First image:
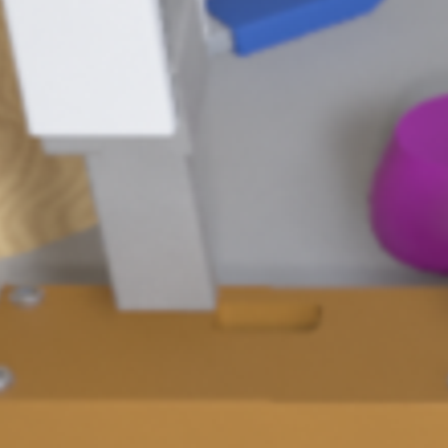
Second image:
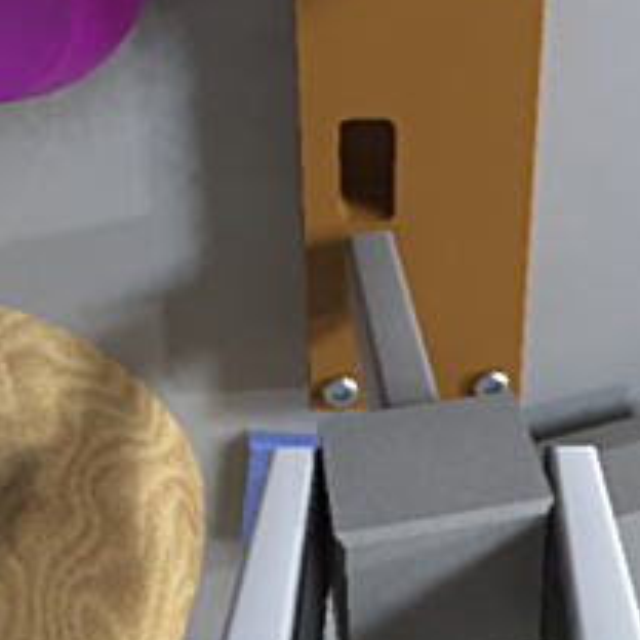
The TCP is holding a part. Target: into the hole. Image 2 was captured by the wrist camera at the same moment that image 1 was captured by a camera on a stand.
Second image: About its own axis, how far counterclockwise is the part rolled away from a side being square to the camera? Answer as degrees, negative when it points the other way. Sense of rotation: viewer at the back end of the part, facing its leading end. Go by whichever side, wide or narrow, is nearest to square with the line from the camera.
-9.5
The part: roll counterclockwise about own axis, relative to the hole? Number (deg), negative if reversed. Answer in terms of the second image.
0.9
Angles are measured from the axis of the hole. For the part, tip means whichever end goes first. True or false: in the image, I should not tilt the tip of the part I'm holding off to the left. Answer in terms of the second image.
True
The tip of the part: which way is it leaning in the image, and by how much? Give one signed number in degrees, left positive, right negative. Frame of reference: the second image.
7.6°
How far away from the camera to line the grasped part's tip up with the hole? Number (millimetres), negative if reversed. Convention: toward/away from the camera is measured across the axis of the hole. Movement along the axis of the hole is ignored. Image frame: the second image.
-17
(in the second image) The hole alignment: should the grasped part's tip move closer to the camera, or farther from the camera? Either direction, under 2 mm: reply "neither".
Closer
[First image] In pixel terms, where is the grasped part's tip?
x=168, y=298
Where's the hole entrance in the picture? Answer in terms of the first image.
x=267, y=317
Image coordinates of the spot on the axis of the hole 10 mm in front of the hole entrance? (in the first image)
x=260, y=269
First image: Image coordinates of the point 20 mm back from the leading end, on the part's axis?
x=150, y=211
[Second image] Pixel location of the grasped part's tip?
x=369, y=275
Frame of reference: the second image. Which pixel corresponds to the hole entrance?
x=367, y=171
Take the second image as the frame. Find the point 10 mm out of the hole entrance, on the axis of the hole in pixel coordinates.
x=367, y=207
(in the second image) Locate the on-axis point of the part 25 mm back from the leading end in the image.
x=395, y=384
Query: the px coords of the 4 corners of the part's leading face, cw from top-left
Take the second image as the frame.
x=348, y=235, x=388, y=230, x=389, y=313, x=352, y=318
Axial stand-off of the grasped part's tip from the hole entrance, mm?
4 mm
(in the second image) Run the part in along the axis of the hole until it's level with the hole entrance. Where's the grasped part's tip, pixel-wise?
x=369, y=260
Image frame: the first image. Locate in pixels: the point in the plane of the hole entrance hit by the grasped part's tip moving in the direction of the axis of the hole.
x=171, y=317
